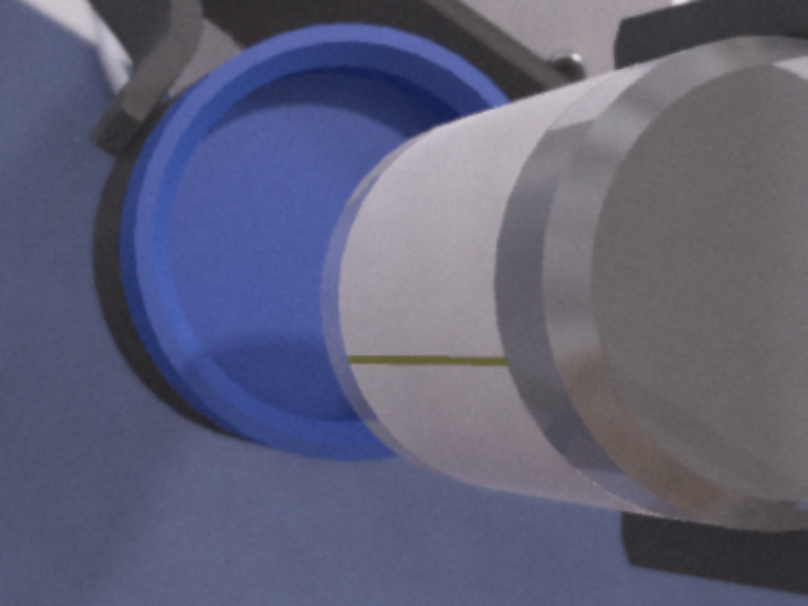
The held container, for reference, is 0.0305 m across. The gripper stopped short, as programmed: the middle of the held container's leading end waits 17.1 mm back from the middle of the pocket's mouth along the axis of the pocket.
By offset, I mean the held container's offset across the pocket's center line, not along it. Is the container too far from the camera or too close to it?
Too far from the camera, by 5 mm.
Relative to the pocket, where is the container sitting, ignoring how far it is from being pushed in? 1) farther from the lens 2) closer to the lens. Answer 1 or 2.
1
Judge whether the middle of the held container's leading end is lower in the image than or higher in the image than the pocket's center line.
lower
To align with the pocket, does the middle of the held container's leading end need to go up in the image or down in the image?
up
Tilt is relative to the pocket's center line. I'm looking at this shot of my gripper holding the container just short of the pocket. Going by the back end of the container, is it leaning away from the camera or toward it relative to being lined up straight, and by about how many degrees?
Away from the camera, 3°
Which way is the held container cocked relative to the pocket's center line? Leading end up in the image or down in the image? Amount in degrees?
down, 1°
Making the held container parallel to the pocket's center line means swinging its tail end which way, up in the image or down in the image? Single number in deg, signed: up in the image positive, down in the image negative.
-1
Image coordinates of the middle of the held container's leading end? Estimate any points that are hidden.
[484, 302]
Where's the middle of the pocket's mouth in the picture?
[350, 242]
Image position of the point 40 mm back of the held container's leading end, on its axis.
[786, 282]
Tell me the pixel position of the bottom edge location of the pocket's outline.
[367, 422]
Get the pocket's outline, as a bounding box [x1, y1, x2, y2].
[174, 63, 522, 421]
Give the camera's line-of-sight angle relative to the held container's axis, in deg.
26°
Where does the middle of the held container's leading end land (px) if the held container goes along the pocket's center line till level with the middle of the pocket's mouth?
[410, 305]
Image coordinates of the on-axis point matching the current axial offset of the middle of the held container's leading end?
[417, 232]
